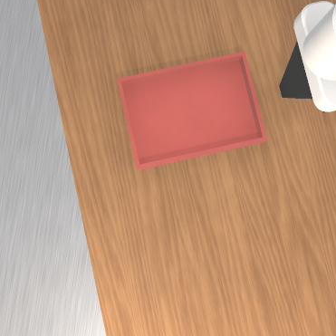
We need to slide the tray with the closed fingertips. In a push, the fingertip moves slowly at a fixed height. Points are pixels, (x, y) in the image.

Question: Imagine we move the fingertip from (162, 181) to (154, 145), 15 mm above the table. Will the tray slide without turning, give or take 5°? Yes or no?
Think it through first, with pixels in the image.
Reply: In the image, it goes mostly up.
The center of mass is at (190, 111).
The push's line passes left of the center of mass.
Pushing up, left of the center of mass, turns it clockwise.
Answer: No
